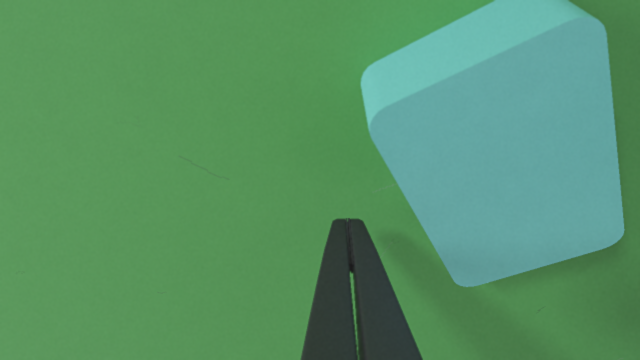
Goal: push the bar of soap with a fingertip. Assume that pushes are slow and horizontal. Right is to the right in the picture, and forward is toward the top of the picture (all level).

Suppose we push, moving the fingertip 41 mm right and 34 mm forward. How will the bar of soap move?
It slides, and turns clockwise by about 25° (seen from above).

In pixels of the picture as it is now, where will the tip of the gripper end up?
(503, 136)

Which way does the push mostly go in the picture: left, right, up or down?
right

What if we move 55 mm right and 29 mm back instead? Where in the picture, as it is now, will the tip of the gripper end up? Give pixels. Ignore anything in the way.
(488, 275)
